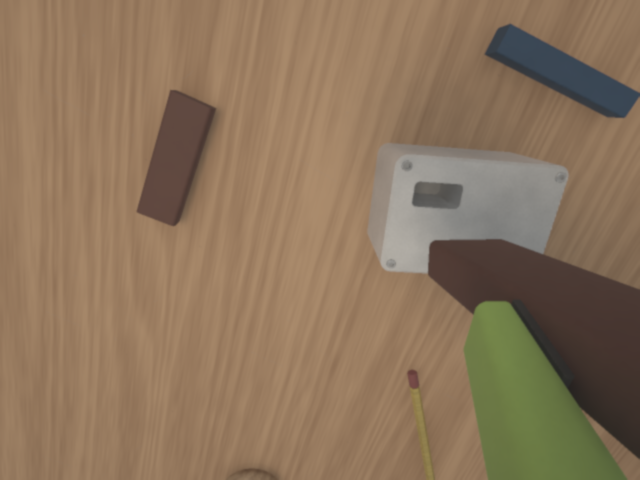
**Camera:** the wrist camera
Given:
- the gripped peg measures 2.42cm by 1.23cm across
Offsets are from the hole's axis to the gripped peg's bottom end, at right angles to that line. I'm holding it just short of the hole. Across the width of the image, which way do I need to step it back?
To the right.

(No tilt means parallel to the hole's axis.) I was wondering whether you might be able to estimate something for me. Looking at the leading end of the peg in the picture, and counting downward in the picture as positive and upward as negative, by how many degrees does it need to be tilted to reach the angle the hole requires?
-9.9°

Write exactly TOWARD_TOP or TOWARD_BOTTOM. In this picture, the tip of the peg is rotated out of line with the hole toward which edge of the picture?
TOWARD_BOTTOM

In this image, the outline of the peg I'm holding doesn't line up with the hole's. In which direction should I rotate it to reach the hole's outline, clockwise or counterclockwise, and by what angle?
Clockwise, 4.2°.

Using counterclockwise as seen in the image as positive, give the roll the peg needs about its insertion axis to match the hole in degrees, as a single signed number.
-4.2

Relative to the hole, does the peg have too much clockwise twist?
No.
